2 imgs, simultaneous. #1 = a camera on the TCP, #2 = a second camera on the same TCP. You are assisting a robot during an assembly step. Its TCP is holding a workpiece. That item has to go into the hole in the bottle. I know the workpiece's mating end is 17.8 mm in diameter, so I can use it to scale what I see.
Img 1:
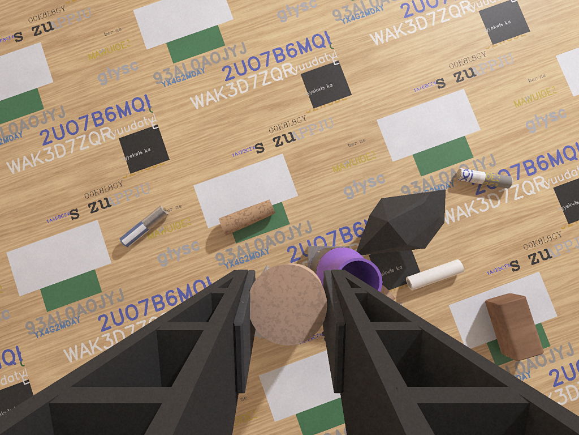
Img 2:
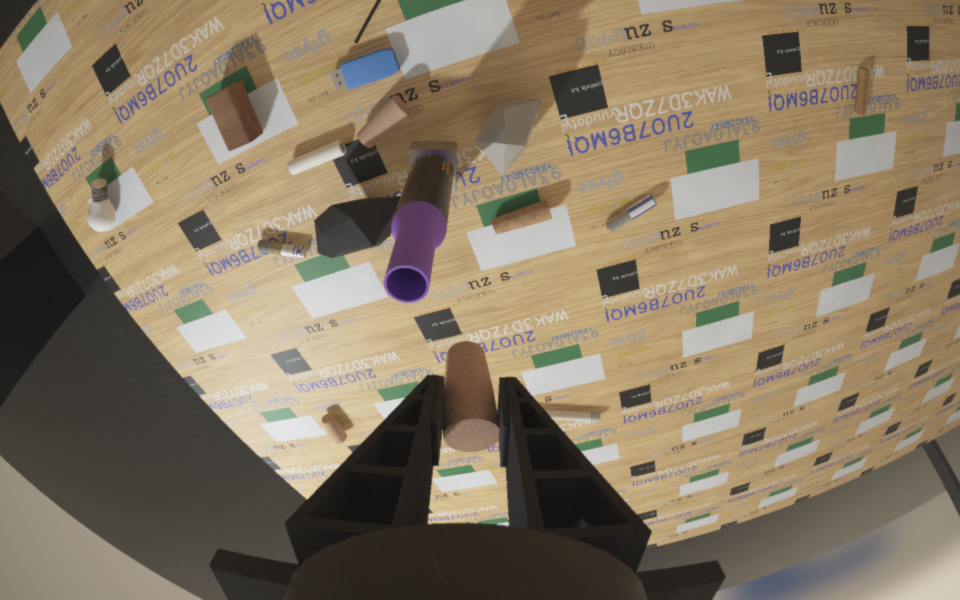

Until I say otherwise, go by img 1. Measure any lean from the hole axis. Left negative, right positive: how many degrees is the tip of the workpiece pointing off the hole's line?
4°

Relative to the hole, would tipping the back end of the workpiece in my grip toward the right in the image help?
Yes

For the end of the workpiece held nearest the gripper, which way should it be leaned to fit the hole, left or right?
right

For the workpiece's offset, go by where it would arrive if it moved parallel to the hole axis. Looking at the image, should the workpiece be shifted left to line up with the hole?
No

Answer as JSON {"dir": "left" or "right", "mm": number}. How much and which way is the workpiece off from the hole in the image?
{"dir": "left", "mm": 28}

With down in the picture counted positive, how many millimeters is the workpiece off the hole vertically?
-2 mm

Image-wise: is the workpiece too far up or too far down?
Too far up

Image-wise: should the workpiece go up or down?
Down
